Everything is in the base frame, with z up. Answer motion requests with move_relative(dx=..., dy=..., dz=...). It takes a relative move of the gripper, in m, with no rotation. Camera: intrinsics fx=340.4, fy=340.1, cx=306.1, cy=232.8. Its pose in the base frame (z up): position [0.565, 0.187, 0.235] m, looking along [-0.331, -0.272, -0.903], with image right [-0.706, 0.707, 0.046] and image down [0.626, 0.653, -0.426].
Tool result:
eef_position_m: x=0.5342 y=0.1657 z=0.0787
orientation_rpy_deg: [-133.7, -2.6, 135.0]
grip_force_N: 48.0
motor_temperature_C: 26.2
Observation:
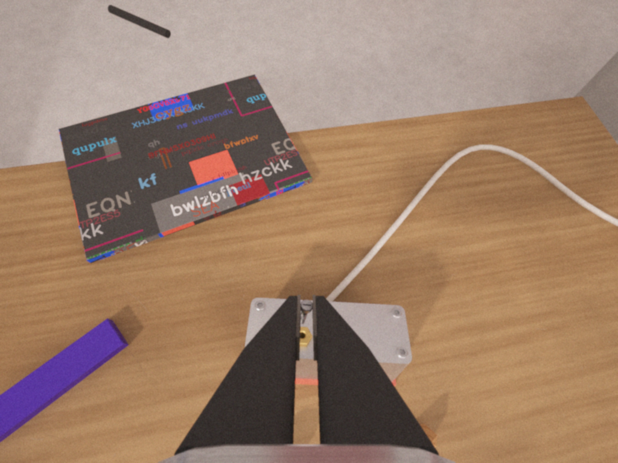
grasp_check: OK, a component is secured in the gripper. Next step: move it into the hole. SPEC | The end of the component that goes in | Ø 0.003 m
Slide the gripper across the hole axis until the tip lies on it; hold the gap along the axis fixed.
move_relative(dx=-0.0013, dy=0.0003, dz=-0.0002)
